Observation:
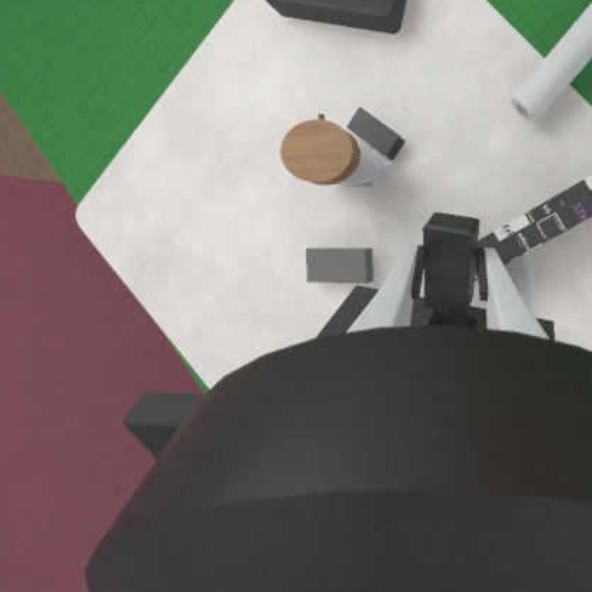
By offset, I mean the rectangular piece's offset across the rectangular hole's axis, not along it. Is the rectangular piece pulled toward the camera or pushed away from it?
pushed
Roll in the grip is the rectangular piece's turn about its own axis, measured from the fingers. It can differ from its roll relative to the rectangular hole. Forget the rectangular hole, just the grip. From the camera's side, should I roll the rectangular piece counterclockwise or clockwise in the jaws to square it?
counterclockwise
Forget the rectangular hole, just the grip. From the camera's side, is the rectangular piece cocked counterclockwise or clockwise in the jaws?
clockwise
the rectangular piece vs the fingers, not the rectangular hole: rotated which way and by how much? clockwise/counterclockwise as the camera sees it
clockwise, 14°
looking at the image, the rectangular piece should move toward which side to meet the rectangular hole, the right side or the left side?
the right side
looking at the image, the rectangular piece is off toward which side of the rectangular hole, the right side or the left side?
the left side
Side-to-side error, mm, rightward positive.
-1.6 mm
